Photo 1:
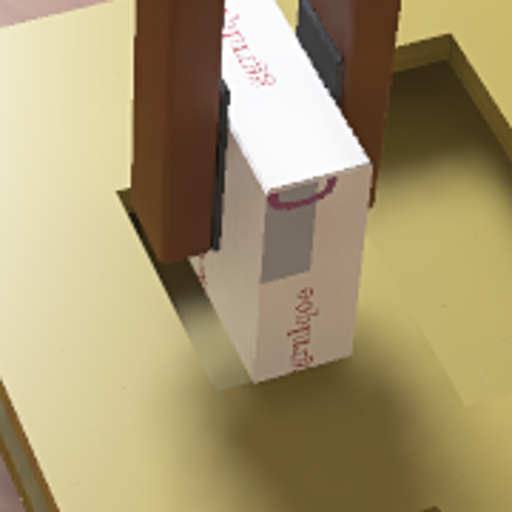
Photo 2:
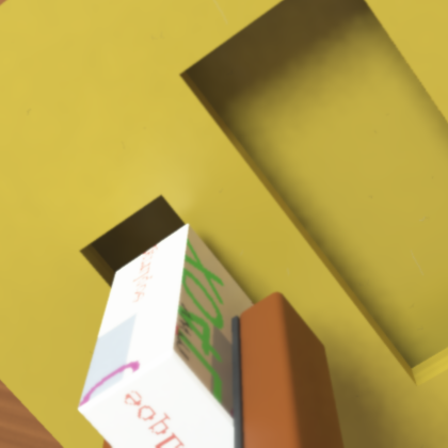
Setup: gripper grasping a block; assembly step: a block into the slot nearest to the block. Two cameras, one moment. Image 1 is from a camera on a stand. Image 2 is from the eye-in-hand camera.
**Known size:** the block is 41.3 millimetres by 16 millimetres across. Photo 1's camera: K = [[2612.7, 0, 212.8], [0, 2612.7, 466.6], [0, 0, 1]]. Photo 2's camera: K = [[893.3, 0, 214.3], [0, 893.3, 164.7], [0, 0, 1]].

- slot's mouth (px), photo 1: [220, 273]
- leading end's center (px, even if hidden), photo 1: [250, 274]
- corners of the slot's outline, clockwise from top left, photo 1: [115, 191], [224, 162], [330, 359], [216, 391]
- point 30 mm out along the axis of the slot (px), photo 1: [227, 137]
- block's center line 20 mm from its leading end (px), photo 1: [256, 185]
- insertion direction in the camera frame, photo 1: [-0.03, 0.61, 0.79]
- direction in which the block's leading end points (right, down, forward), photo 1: [-0.03, 0.61, 0.79]
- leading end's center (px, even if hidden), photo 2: [221, 330]
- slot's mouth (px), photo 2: [193, 311]
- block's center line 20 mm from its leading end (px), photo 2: [219, 394]
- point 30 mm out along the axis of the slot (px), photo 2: [184, 408]
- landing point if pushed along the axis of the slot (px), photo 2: [222, 321]
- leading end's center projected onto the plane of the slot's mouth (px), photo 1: [249, 289]
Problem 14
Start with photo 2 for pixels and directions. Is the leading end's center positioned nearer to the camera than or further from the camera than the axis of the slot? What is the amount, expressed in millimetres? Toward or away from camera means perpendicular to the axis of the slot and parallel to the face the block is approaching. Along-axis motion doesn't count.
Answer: 1.6 mm further
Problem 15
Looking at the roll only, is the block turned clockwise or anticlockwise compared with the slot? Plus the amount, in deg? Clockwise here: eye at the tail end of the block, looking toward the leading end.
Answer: 0.2° anticlockwise
